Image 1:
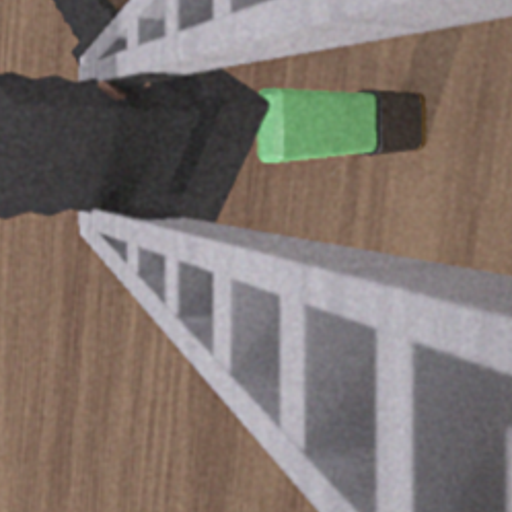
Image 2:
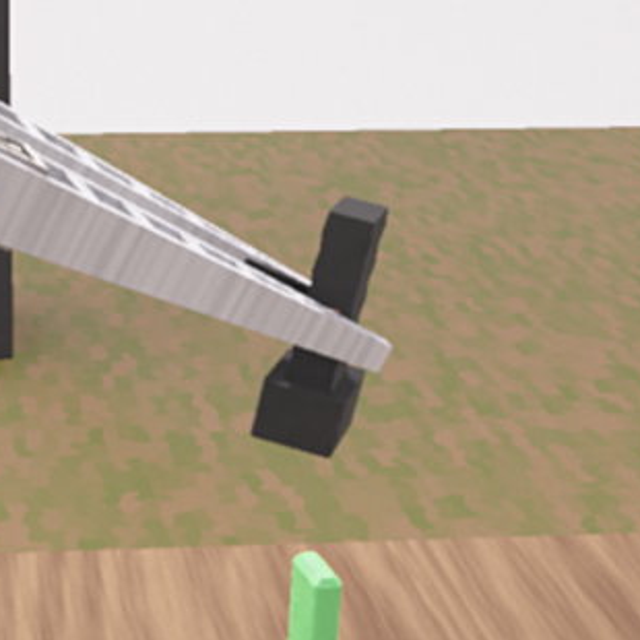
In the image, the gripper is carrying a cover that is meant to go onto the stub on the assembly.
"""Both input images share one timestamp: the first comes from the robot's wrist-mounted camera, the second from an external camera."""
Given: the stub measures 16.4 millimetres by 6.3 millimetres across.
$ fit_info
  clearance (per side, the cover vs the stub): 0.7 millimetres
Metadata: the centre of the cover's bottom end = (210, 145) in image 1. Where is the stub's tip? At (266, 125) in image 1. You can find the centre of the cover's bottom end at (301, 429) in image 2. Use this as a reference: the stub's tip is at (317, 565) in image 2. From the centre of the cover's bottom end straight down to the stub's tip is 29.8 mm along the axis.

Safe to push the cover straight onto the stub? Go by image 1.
Not yet. Tilt the cover's rear end 2° down in the image and 11° towards the camera, pivoting on its leading end. Roll it 31° counterclockwise, as seen from its rear end. Move the cover 4 mm up in the image and 4 mm away from the camera. Then guide it straight on.

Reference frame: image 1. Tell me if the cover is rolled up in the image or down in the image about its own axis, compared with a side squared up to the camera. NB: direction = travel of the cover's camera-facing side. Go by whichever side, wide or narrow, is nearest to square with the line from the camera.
down

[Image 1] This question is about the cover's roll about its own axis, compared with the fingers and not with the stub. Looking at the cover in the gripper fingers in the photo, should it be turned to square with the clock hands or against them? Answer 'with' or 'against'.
against

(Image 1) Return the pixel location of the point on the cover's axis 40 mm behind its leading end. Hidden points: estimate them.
(26, 145)

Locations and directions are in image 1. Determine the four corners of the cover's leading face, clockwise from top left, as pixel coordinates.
(209, 58), (273, 102), (212, 233), (157, 182)

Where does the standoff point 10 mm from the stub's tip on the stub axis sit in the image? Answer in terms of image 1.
(244, 126)

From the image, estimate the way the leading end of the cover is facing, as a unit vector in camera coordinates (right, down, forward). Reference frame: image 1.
[0.78, 0.00, 0.62]

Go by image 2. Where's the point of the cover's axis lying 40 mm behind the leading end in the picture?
(350, 243)

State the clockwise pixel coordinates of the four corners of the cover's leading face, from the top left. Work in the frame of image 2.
(275, 401), (352, 423), (329, 459), (248, 436)

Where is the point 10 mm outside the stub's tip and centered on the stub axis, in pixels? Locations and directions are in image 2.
(320, 522)

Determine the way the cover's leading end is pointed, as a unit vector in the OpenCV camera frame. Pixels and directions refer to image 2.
[-0.20, 0.88, 0.43]

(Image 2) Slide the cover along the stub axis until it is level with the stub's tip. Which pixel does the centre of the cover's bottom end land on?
(293, 560)

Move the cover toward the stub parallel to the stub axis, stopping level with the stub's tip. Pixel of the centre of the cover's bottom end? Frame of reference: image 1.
(284, 141)
